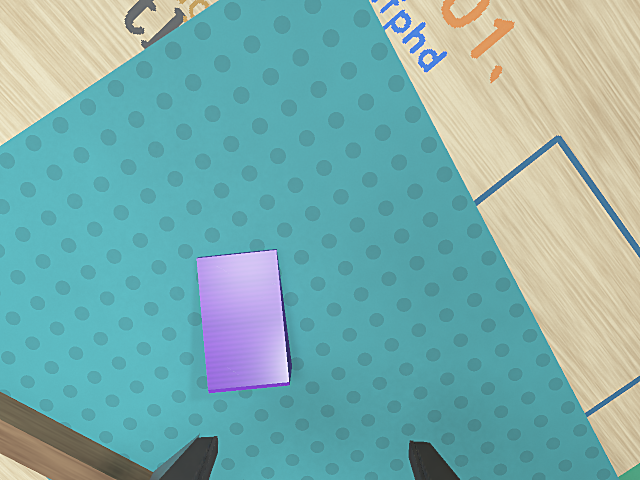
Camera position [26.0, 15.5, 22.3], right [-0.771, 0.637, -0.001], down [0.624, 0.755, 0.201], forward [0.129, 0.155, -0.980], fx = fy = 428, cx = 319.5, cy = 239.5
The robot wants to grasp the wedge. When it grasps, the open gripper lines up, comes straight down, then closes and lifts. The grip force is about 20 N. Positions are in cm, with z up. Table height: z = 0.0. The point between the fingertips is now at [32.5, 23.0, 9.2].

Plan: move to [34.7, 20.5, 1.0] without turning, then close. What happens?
It's held firmly, and lifts cleanly.

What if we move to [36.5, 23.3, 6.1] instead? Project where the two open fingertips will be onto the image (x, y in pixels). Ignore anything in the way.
[171, 453] and [325, 456]

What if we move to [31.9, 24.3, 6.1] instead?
[267, 407] and [424, 410]

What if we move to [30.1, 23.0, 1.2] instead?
[286, 316] and [413, 319]

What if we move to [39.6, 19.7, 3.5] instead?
[91, 402] and [227, 405]

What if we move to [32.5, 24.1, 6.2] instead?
[253, 414] and [410, 418]

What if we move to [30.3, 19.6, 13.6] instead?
[142, 416] and [432, 422]

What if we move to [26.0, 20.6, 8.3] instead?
[317, 270] and [512, 274]

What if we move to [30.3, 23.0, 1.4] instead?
[284, 319] and [412, 322]
